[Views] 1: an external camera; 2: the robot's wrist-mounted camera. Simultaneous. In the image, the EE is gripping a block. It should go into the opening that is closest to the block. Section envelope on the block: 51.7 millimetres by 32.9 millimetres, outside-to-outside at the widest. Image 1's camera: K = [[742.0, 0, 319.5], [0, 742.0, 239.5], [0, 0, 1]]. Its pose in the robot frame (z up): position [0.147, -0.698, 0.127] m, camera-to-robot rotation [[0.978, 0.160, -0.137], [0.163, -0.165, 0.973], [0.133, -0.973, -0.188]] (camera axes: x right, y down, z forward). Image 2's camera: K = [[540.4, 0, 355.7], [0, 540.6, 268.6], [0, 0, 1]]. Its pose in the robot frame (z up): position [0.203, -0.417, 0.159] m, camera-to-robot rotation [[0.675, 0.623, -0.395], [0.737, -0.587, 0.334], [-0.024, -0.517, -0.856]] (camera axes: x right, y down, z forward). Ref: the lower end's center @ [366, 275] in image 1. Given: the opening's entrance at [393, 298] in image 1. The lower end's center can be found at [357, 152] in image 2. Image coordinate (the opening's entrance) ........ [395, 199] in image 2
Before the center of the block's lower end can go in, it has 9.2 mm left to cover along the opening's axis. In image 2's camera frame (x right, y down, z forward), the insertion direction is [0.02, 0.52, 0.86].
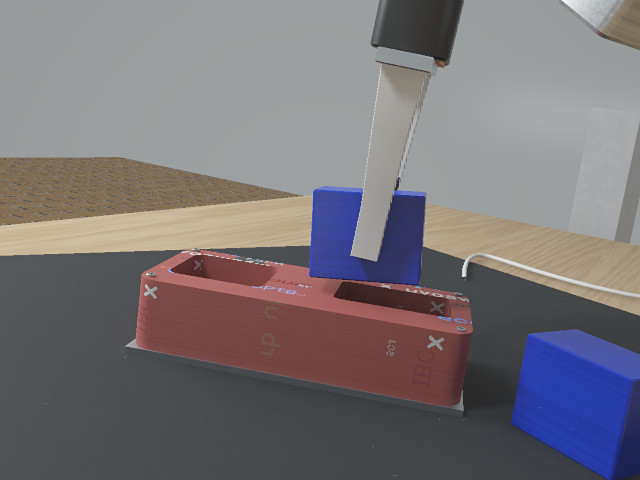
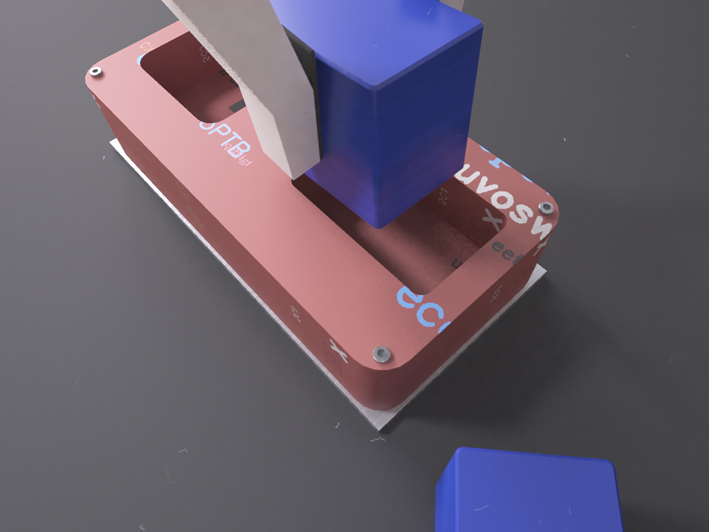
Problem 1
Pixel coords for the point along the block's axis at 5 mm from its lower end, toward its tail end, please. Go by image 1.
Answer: [367, 265]
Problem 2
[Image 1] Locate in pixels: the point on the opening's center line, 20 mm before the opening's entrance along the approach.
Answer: [400, 258]
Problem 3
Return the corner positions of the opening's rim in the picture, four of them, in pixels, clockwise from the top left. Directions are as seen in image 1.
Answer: [342, 280], [450, 298], [451, 318], [332, 297]
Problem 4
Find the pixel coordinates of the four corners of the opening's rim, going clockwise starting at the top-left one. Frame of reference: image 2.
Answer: [286, 179], [375, 118], [512, 220], [421, 300]
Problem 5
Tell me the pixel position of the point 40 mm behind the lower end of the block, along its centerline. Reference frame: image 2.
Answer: [348, 14]
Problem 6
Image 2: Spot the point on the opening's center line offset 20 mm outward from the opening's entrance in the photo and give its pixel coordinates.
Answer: [398, 150]
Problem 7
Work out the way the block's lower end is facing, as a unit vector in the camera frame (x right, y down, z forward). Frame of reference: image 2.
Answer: [0.05, 0.60, 0.80]
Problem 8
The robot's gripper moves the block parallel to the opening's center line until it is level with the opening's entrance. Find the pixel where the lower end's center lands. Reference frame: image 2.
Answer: [358, 173]
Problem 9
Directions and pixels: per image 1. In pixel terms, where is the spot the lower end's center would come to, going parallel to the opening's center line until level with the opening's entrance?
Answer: [363, 293]
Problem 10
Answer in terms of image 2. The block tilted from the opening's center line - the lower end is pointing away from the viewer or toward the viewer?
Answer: Toward
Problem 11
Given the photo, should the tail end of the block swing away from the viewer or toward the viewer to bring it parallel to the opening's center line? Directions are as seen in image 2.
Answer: Toward
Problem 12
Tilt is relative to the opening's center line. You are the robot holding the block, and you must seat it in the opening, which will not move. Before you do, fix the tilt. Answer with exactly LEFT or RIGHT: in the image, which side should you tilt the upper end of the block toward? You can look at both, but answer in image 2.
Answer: RIGHT
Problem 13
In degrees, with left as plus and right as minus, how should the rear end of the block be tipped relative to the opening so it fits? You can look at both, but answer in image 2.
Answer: -2°
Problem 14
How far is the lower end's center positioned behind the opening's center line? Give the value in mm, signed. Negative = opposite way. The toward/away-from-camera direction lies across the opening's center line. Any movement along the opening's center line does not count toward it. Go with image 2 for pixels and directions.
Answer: 9.4
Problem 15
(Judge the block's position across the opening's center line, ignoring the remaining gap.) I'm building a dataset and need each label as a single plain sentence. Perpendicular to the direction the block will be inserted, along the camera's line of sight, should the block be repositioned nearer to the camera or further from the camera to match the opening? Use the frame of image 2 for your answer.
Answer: It should be repositioned nearer to the camera.
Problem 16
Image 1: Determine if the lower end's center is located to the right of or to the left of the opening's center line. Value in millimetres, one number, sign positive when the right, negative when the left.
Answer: -14.6
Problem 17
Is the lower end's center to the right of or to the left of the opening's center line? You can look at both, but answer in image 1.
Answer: Left
